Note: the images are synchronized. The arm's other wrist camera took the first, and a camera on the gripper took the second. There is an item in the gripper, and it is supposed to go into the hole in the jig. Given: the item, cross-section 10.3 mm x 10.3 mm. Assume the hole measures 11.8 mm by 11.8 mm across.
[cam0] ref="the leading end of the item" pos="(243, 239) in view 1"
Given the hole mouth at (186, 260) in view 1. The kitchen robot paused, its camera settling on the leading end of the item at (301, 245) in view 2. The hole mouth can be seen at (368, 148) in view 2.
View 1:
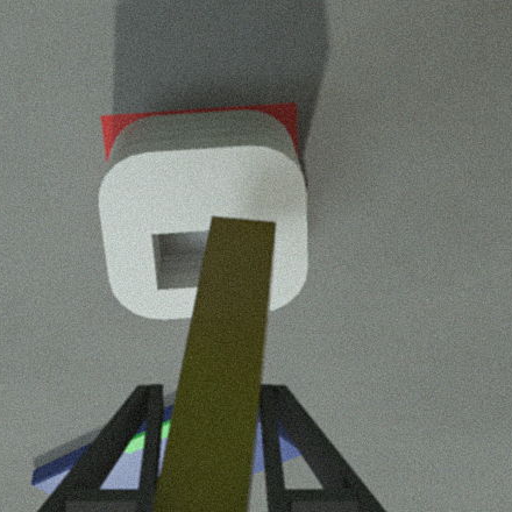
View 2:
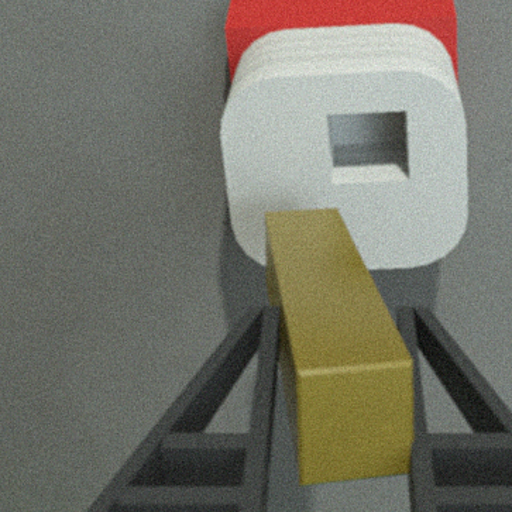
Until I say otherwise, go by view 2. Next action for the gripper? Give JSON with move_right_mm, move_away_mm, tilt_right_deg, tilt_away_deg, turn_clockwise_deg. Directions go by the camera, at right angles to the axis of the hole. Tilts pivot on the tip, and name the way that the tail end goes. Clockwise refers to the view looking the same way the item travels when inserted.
{"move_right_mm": 9.3, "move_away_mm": -10.3, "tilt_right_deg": -9, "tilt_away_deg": 18, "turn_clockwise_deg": -4}
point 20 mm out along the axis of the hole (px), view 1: (184, 330)
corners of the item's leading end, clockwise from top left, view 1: (211, 214), (276, 220), (274, 263), (213, 257)
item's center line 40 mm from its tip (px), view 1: (207, 488)
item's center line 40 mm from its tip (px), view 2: (344, 384)
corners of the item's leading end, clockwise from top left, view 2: (264, 211), (336, 206), (338, 278), (266, 283)
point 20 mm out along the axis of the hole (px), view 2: (371, 229)
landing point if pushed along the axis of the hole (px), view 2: (305, 205)
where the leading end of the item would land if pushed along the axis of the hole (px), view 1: (240, 210)
